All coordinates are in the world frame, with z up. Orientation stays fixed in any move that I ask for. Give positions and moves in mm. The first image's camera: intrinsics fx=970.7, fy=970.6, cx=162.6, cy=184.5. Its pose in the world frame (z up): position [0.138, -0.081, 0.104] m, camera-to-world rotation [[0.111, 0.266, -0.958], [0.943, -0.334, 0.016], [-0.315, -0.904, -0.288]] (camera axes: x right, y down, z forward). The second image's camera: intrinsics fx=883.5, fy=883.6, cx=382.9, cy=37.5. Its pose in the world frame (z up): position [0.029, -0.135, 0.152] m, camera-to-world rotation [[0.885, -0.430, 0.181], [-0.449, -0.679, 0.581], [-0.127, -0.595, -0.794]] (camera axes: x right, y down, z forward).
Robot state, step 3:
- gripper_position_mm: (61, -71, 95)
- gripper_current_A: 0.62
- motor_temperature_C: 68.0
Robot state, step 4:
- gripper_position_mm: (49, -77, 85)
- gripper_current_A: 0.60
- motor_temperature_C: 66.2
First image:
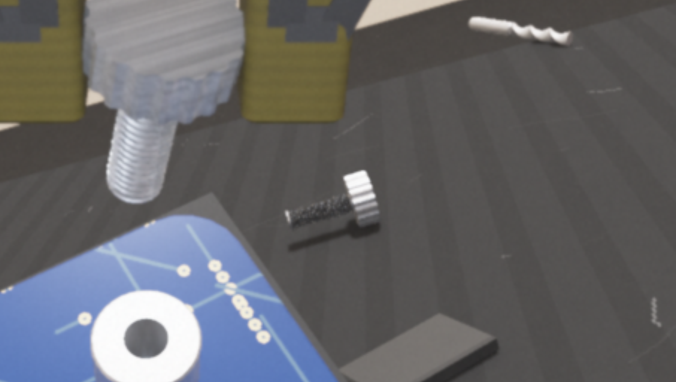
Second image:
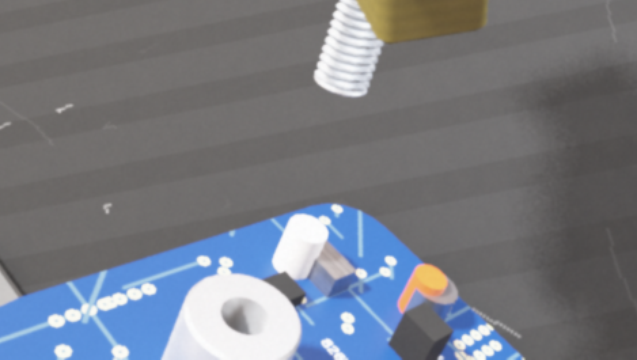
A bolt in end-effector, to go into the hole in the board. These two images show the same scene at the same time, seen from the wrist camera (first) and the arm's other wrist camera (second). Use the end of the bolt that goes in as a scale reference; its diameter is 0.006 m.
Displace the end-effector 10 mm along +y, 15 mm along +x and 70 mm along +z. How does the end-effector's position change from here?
(15, 10, 70)
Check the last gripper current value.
0.60 A
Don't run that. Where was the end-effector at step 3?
(61, -71, 95)
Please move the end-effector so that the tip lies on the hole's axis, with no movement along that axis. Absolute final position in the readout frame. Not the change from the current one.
(50, -77, 84)
